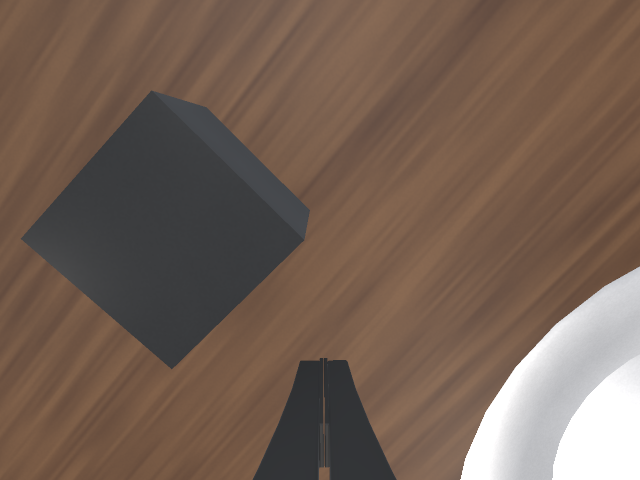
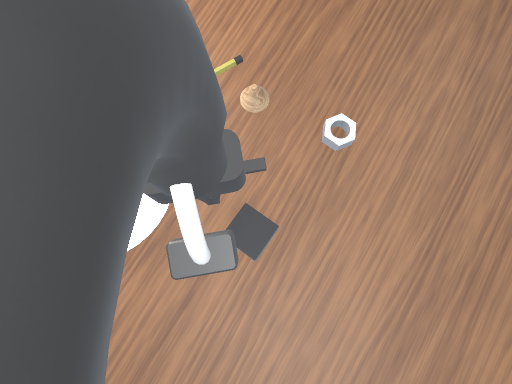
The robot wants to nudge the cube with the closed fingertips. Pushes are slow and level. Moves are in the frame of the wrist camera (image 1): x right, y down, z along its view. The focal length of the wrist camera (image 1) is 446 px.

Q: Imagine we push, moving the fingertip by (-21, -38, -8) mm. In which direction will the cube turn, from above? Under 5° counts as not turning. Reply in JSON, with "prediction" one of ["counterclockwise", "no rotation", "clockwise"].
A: {"prediction": "counterclockwise"}

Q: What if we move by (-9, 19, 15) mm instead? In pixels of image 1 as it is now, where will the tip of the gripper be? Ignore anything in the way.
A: (297, 419)

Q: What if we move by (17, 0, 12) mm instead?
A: (374, 364)
